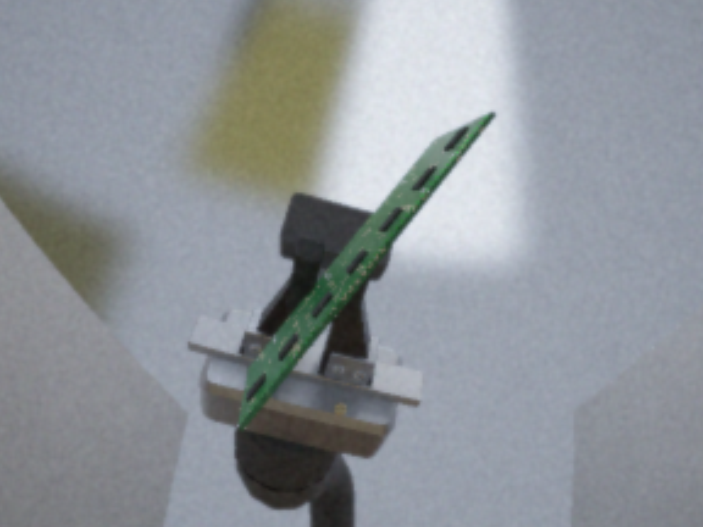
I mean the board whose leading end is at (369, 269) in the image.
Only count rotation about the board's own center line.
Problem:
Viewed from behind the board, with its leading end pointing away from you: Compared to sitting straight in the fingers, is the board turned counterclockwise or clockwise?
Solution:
Counterclockwise
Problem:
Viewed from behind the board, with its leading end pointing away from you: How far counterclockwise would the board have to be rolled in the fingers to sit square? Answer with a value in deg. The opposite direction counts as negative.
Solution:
-24.5
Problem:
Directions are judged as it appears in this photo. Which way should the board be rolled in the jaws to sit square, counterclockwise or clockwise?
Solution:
Counterclockwise
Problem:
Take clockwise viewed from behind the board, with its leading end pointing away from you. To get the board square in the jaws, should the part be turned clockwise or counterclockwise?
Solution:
Clockwise
